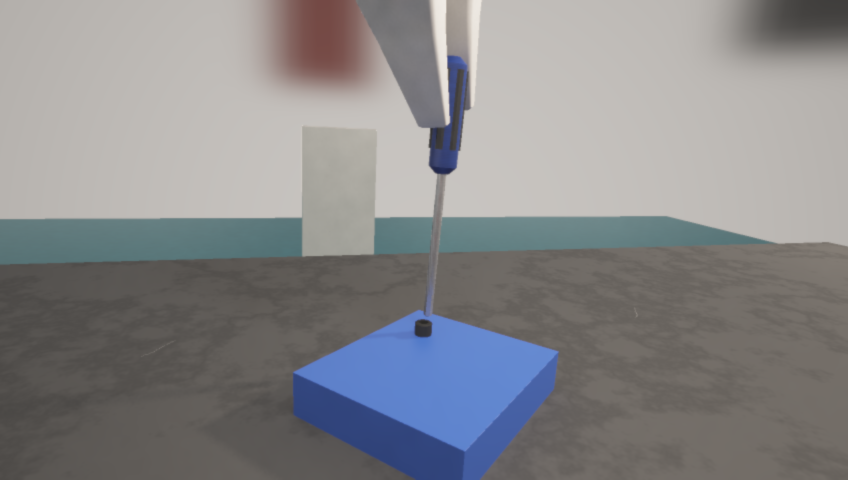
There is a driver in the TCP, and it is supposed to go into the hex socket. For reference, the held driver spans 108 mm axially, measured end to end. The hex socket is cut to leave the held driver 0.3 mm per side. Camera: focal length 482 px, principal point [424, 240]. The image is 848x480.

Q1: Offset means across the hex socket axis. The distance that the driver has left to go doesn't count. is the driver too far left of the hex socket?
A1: no
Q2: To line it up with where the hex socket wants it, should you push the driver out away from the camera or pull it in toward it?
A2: Pull in
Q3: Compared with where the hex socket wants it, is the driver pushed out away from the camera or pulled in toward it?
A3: Pushed out
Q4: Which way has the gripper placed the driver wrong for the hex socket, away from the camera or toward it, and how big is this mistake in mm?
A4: Away from the camera, 2 mm.
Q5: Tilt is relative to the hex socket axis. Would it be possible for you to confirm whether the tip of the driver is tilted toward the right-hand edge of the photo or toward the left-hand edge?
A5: It is tilted toward the left-hand edge.
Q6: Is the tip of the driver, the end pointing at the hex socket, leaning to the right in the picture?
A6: No
